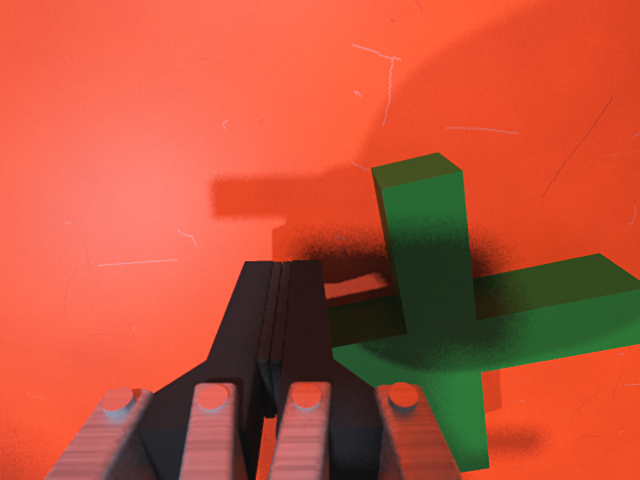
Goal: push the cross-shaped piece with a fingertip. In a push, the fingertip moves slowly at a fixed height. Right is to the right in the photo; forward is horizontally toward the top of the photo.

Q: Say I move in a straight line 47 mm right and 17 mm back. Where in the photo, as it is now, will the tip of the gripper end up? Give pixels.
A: [451, 337]

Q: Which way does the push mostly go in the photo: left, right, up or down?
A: right

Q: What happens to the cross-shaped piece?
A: It slides along with almost no turn.
